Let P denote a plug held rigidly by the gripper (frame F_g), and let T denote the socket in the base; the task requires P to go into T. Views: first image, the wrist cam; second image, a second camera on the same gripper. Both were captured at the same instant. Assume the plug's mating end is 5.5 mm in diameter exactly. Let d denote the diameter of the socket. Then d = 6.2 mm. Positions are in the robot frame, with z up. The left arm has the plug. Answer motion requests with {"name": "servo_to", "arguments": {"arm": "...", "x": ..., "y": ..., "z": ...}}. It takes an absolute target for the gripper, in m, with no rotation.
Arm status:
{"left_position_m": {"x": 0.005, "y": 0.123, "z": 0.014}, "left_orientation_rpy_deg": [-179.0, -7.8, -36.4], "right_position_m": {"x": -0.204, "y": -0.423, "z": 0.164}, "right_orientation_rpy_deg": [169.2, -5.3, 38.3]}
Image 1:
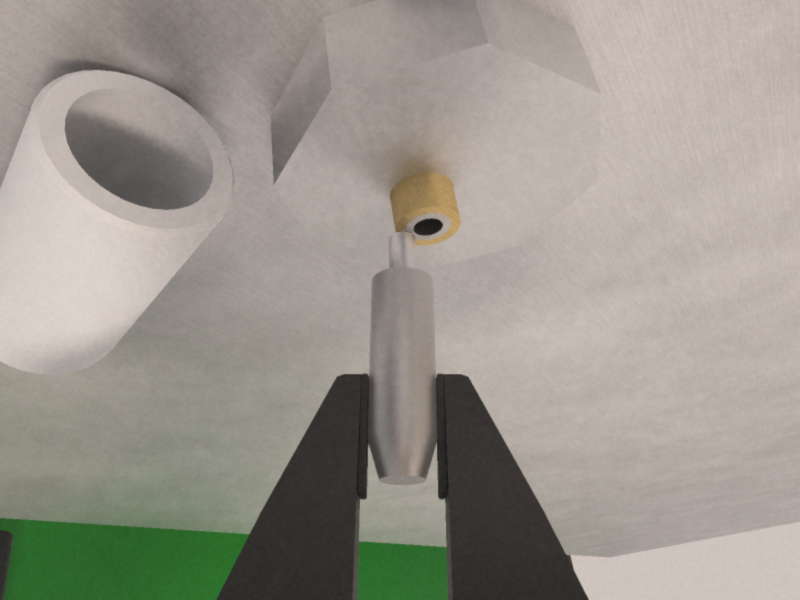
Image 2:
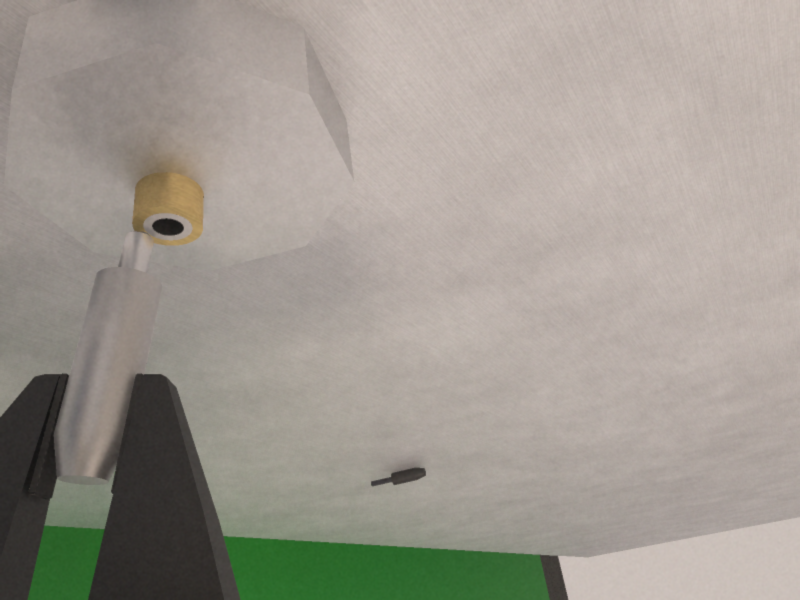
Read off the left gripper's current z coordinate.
0.014

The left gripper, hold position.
{"name": "servo_to", "arguments": {"arm": "left", "x": 0.005, "y": 0.123, "z": 0.014}}

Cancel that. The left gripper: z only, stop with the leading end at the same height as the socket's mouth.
{"name": "servo_to", "arguments": {"arm": "left", "x": 0.005, "y": 0.123, "z": 0.013}}
